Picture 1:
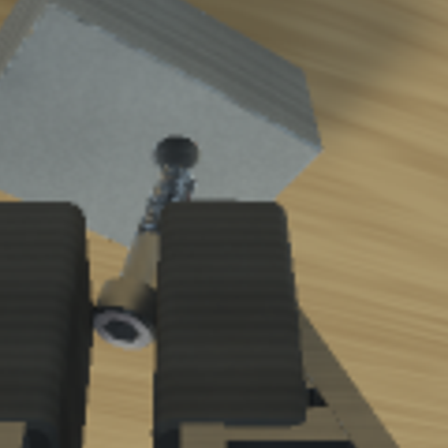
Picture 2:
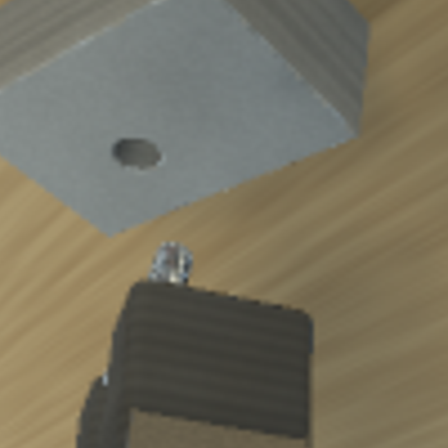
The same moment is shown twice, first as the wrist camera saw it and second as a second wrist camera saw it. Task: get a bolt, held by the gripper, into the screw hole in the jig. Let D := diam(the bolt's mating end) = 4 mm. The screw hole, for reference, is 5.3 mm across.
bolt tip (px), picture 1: (177, 178)
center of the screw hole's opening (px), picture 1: (176, 155)
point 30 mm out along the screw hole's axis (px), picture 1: (186, 357)
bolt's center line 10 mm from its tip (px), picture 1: (150, 251)
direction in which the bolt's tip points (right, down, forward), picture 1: [0.25, -0.79, 0.55]
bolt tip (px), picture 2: (174, 256)
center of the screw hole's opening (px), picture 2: (136, 155)
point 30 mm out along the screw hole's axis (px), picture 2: (81, 401)
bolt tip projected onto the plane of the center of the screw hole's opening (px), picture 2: (191, 169)
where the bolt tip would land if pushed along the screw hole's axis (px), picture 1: (174, 112)

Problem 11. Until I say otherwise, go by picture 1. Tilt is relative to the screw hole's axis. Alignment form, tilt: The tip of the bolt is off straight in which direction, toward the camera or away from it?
The tip is off straight by 6° toward the camera.

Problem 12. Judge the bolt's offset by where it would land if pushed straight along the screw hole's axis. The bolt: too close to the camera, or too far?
Too close

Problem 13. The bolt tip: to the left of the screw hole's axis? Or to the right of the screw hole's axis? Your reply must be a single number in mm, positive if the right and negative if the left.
0

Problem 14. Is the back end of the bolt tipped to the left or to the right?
left

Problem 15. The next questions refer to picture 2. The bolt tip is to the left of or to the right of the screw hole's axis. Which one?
right

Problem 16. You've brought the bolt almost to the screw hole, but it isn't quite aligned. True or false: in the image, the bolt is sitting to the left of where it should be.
False
